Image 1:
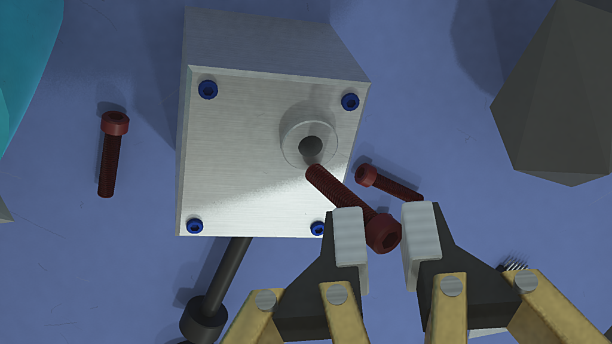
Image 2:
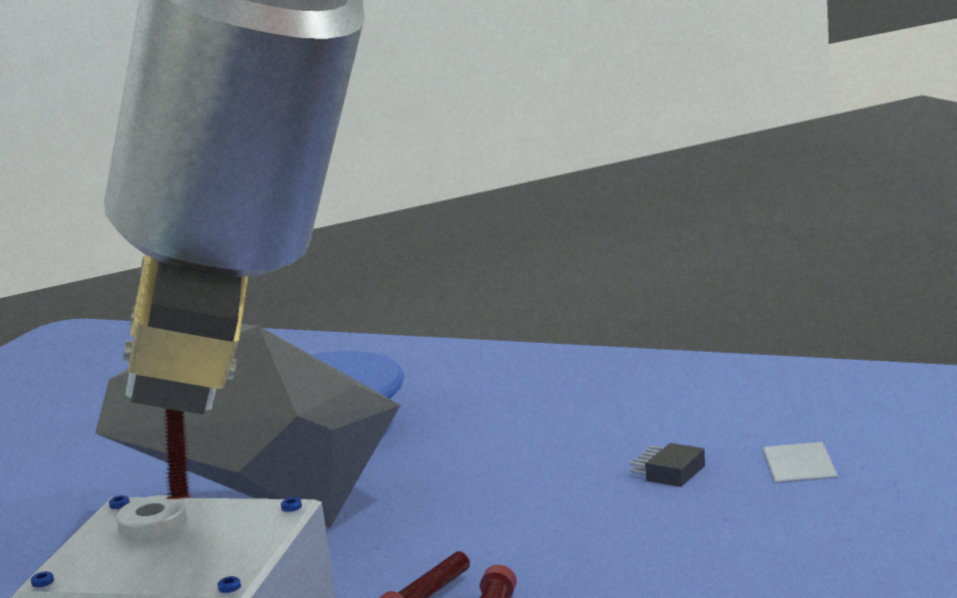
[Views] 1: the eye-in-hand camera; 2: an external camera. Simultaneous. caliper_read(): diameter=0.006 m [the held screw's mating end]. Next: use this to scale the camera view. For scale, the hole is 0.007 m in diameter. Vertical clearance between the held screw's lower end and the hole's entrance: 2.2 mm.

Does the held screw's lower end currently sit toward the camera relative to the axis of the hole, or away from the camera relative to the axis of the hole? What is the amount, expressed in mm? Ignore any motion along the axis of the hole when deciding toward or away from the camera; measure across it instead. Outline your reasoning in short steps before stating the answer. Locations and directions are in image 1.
Image 1: leading end at (313, 171), hole at (310, 146)
Image 2: leading end at (178, 498), hole at (150, 509)
Let g be the gap along the axis, d the offset away from image 1's camera, and s the offset to the right in image 1
s ≈ -1.8 mm
In image 1 it looks 7.0 mm out along the axis: 0.55 g + 0.83 d + 0.01 s = 7.0
In image 2 it looks 1.2 mm out along the axis: 0.92 g + 0.4 s = 1.2
Solving: g = 2.1 mm, d = 7.1 mm
=> away, 7.1 mm

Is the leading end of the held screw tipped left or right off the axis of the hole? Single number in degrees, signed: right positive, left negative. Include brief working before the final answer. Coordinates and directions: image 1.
Leading end at (313, 171)
30 mm back along its center line: (380, 231)
If it were straight, that would be at (339, 241)
The difference has a component of 42.4 px right
At about 4.13 px/mm, that's 42.4 / 4.13 = 10.3 mm
Its tail end leans asin(10.3 / 30) = 20° that way, so its leading end points left
=> -20

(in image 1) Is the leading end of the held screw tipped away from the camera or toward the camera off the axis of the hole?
toward
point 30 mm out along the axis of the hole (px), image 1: (336, 212)
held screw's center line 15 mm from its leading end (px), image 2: (175, 434)
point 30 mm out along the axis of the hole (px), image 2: (128, 392)
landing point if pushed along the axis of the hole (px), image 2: (180, 506)
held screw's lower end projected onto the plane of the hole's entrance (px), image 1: (311, 167)

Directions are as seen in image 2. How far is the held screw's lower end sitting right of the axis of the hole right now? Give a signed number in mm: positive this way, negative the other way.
+6.9
